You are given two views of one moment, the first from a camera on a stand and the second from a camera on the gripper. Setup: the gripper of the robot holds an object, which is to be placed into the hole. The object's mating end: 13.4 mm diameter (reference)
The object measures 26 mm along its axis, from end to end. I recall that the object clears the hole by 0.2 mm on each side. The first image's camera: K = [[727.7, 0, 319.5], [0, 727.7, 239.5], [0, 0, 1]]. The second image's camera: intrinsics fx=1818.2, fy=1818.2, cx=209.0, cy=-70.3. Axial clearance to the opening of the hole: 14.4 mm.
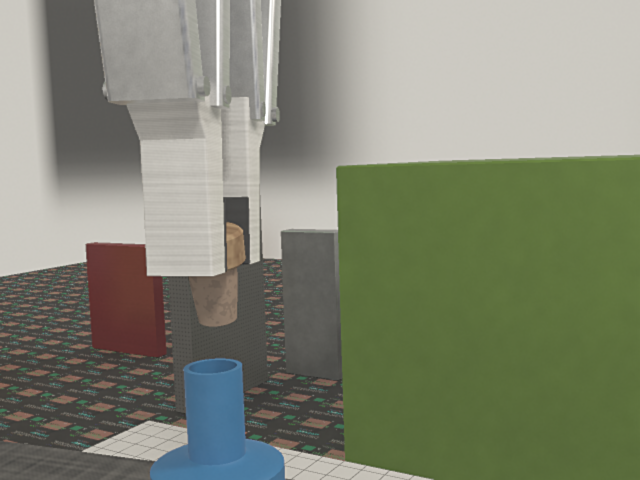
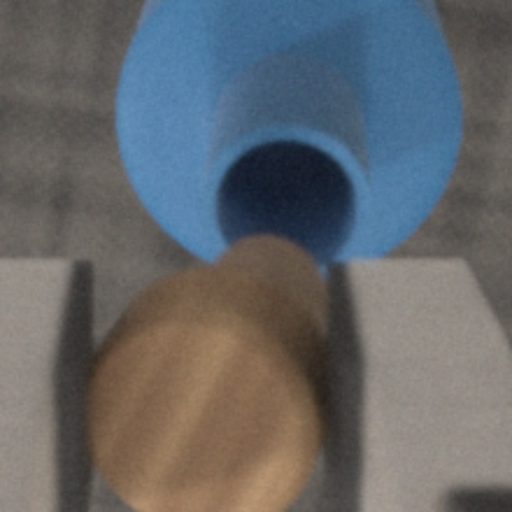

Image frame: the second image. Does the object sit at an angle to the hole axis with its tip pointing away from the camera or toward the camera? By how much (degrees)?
1° toward
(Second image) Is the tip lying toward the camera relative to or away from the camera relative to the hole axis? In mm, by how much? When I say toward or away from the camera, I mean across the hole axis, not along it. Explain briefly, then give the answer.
The second image: tip at (267, 293), hole at (286, 207)
The first image: tip at (218, 318), hole at (212, 366)
Let g be the gap along the axis, d the offset away from the second image's camera, and s the offset to the right in the second image
s ≈ -1.4 mm
In the second image it looks 7.5 mm out along the axis: 0.34 g + 0.94 d + 0.01 s = 7.5
In the first image it looks 13.2 mm out along the axis: 0.96 g - 0.1 d + 0.25 s = 13.2
Solving: g = 14.4 mm, d = 2.8 mm
So: 2.8 mm away
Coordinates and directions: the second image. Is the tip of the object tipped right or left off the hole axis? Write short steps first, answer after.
Tip at (267, 293)
20 mm back along its center line: (212, 392)
If it were straight, that would be at (263, 393)
The difference has a component of 50.4 px left
At about 12.83 px/mm, that's 50.4 / 12.83 = 3.9 mm
Its back end leans asin(3.9 / 20) = 11° that way, so its tip points right
So: Right
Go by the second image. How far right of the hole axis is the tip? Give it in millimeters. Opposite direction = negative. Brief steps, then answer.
Tip at (267, 293), hole at (286, 207)
Gap along the axis ≈ 14.4 mm
Pushed straight in, it lands at (270, 234)
Its miss has a component of 14.5 px left
Scale that way ≈ 10.41 px/mm
Offset = 14.5 / 10.41 = 1.4 mm
So: -1.4
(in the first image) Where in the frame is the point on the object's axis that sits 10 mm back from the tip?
(214, 285)
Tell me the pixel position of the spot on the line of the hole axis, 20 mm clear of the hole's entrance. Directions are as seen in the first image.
(209, 297)
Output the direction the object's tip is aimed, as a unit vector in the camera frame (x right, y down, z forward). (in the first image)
[0.06, 0.95, 0.30]
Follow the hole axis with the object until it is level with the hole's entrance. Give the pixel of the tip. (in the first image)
(220, 368)
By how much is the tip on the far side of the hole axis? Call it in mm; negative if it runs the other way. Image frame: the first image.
-2.3
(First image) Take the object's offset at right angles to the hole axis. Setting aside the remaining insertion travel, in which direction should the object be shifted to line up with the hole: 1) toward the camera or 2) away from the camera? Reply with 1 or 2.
2
